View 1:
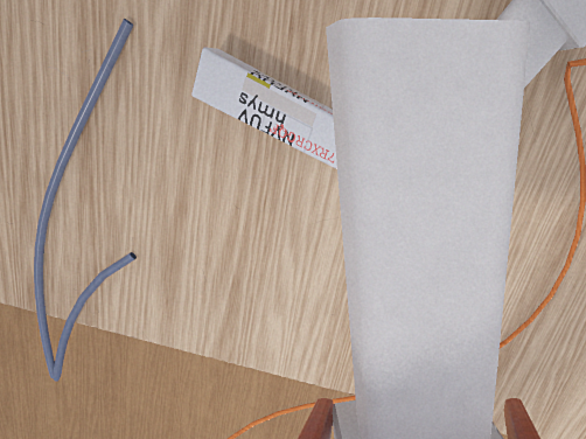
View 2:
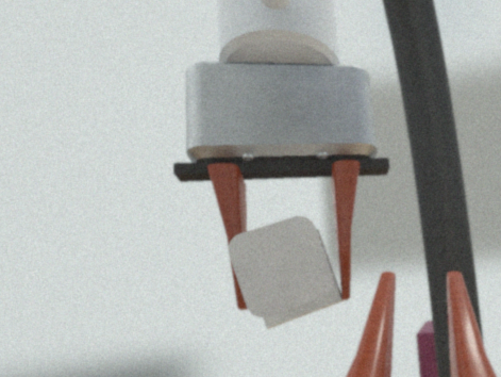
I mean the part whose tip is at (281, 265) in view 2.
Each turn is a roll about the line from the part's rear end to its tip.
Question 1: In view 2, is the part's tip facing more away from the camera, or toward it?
Toward
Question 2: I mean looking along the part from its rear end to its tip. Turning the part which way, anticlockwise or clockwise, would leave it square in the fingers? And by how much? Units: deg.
Anticlockwise, 15°
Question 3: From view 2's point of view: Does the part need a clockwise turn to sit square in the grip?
Yes
